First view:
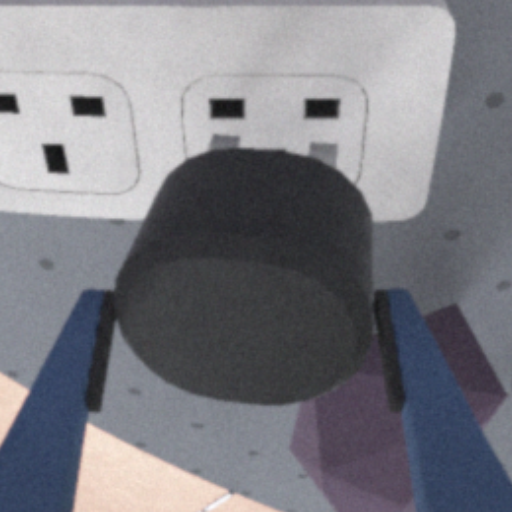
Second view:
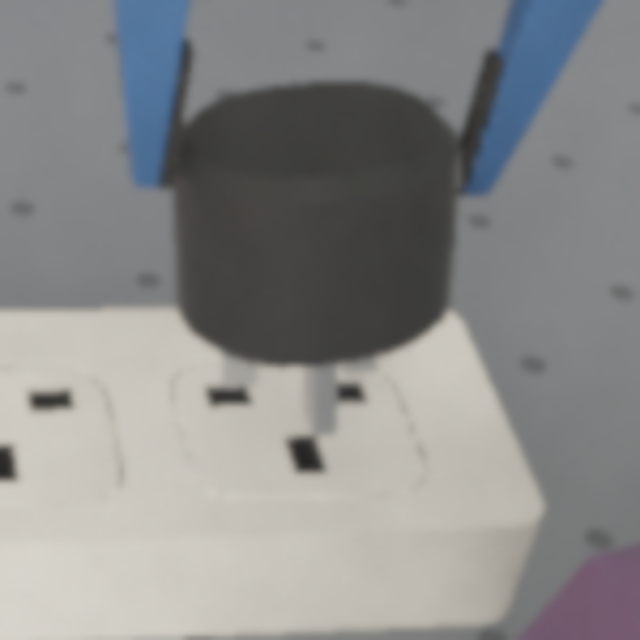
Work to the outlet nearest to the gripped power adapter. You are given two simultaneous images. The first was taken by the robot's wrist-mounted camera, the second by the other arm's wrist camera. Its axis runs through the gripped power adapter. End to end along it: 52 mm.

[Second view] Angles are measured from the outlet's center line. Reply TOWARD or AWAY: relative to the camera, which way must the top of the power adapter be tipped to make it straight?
TOWARD
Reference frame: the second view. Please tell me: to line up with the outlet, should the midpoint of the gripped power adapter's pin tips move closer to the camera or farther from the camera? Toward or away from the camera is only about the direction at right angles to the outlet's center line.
farther
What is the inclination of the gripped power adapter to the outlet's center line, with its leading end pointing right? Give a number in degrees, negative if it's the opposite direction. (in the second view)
10
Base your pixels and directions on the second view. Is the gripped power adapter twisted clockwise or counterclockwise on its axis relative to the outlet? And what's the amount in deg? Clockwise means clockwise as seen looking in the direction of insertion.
1° clockwise
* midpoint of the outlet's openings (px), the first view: (274, 141)
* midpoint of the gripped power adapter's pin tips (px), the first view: (273, 180)
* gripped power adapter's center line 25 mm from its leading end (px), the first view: (259, 246)
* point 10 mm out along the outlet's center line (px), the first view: (274, 168)
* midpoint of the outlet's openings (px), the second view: (296, 427)
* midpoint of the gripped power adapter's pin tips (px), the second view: (309, 402)
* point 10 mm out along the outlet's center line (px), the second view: (305, 384)
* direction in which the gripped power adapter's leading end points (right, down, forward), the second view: [0.08, 0.79, 0.61]
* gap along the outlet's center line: 9 mm
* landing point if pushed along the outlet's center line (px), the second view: (301, 443)
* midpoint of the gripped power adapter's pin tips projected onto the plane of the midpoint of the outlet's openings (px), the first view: (273, 155)
